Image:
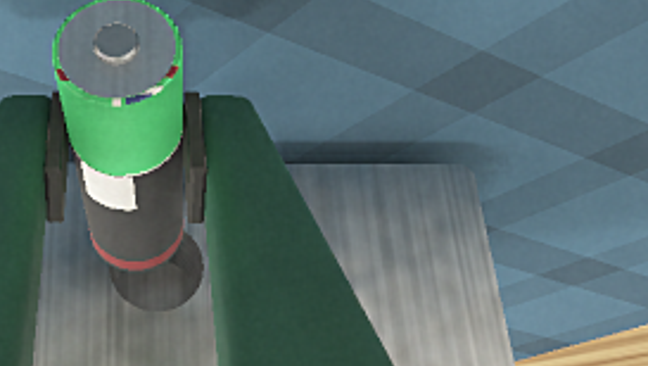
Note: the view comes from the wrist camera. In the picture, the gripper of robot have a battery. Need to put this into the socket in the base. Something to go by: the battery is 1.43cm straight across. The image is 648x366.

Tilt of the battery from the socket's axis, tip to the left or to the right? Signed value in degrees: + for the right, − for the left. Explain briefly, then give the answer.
Tip at [136, 228]
50 mm back along its center line: [116, 47]
If it were straight, that would be at [142, 47]
The difference has a component of 25.4 px to the left
At about 9.19 px/mm, that's 25.4 / 9.19 = 2.8 mm
Its back end leans asin(2.8 / 50) = 3° that way, so its tip points to the right
Answer: 3
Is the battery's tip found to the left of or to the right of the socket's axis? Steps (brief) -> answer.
Tip at [136, 228], socket at [156, 265]
Gap along the axis ≈ 8.6 mm
Pushed straight in, it lands at [136, 249]
Its miss has a component of 20.8 px to the left
Scale that way ≈ 6.24 px/mm
Offset = 20.8 / 6.24 = 3.3 mm
Answer: left
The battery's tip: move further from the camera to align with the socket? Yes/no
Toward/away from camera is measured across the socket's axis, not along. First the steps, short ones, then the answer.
Tip at [136, 228], socket at [156, 265]
Gap along the axis ≈ 8.6 mm
Pushed straight in, it lands at [136, 249]
Its miss has a component of 14.6 px further from the camera
Scale that way ≈ 5.92 px/mm
Offset = 14.6 / 5.92 = 2.5 mm
Answer: no
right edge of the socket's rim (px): [203, 268]
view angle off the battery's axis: 23°
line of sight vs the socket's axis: 21°
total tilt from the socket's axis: 3°
